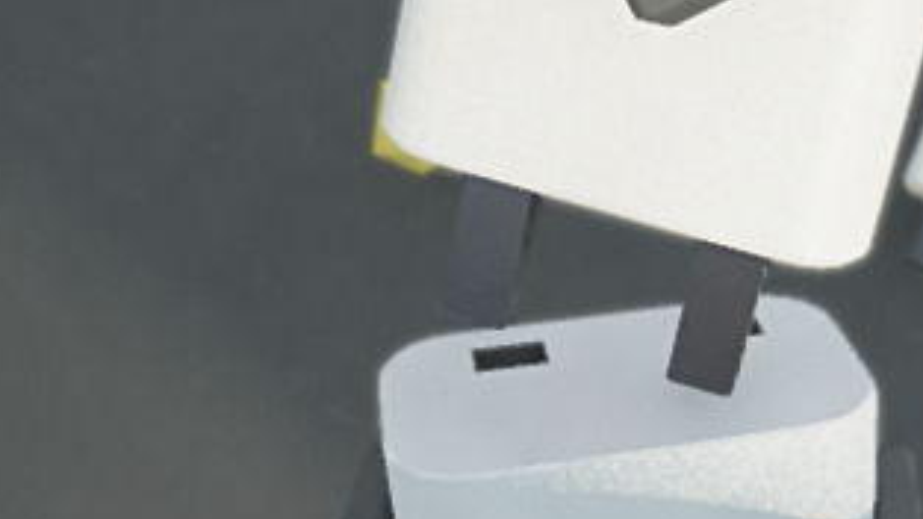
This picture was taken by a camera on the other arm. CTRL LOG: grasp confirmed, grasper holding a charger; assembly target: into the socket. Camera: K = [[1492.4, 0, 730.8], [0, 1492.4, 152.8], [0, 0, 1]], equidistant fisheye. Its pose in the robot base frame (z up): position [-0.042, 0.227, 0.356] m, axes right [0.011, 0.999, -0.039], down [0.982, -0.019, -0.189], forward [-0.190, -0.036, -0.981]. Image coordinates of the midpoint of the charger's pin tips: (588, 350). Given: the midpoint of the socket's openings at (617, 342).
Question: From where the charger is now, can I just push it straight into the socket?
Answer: No. Tilt the charger's tail end 15° to the left, pivoting on its tip. Twist it 23° anticlockwise, as seen from its tail end. Move the charger 3.0 mm to the right and 9.5 mm away from the viewer. Then push it straight in.
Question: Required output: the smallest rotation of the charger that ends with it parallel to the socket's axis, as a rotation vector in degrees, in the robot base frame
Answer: [8, 4, 13]
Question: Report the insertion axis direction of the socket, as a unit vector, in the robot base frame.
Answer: [0.85, 0.00, -0.52]
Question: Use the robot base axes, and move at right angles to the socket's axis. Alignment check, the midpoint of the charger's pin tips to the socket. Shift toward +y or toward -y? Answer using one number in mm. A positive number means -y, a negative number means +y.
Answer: -1.6
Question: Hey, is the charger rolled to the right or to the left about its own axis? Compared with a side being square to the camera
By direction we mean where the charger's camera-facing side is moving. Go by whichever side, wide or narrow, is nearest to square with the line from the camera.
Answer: Left
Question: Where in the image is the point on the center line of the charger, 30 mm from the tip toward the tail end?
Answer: (656, 44)
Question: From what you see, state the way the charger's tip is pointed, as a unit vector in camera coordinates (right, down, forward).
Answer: [-0.23, 0.93, 0.28]
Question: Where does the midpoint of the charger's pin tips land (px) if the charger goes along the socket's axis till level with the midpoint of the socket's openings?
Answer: (591, 390)
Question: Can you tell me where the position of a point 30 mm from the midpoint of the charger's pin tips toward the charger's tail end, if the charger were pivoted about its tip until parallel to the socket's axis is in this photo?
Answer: (565, 41)
